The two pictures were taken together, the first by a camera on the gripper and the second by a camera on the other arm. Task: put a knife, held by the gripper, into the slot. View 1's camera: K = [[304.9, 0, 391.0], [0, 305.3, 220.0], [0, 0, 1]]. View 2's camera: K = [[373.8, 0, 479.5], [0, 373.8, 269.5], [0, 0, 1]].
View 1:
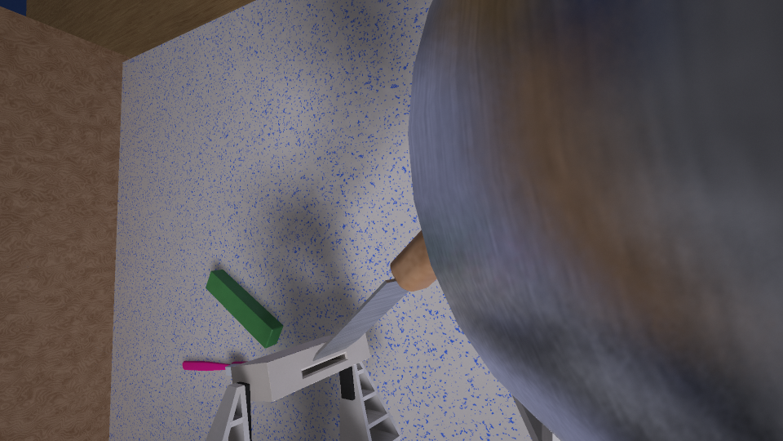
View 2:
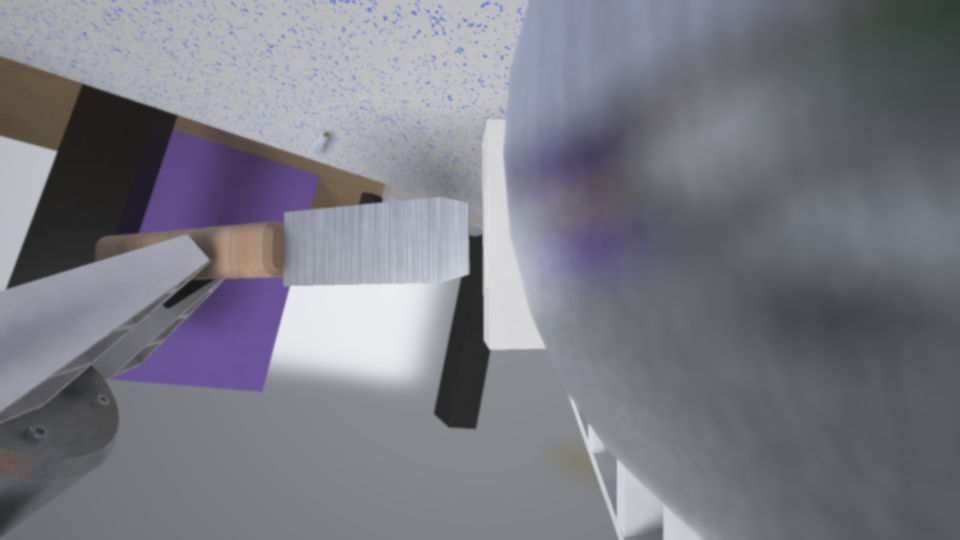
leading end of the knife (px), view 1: [330, 354]
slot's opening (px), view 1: [326, 364]
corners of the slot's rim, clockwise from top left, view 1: [302, 370], [345, 353], [346, 358], [303, 376]
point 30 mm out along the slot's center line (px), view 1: [366, 360]
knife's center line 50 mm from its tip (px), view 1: [386, 297]
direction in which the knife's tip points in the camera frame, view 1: [-0.56, 0.67, 0.48]
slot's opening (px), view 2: [486, 237]
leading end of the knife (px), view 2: [468, 238]
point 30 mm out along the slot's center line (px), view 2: [371, 237]
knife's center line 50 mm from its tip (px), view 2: [320, 247]
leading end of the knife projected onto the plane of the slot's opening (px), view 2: [484, 238]
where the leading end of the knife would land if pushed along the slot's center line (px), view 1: [324, 354]
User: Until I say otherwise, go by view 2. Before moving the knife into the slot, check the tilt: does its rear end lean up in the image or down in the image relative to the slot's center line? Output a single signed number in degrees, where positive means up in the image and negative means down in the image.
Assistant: -3
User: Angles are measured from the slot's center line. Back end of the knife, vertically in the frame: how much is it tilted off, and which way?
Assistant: 3°, down
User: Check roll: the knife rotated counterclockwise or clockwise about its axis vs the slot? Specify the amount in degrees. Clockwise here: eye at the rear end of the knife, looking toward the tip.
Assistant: 0°
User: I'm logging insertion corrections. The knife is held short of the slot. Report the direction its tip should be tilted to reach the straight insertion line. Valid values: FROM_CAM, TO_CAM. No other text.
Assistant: FROM_CAM
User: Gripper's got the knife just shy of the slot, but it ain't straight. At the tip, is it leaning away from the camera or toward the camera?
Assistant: Toward
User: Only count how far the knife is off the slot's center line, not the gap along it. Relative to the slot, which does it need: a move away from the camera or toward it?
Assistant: toward
